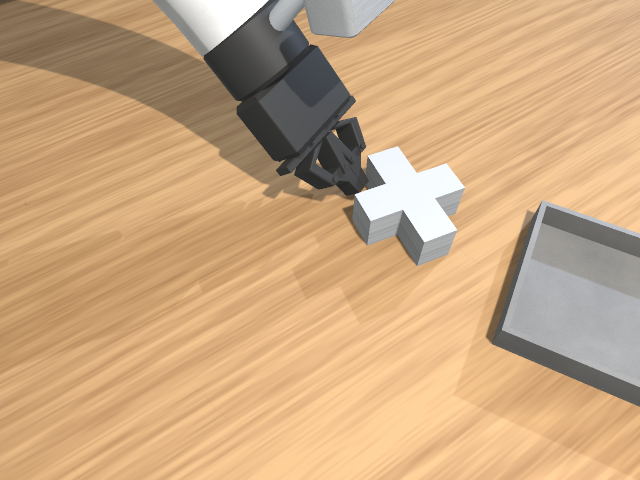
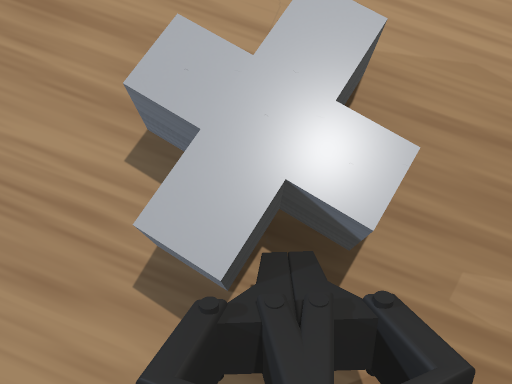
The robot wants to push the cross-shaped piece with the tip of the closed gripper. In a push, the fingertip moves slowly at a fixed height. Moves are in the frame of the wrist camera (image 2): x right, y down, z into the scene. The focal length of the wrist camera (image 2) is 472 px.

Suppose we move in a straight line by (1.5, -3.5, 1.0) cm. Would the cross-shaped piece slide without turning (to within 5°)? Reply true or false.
false

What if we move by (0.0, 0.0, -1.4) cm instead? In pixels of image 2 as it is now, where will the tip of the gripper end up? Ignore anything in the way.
(291, 285)

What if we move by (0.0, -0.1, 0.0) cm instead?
(287, 270)
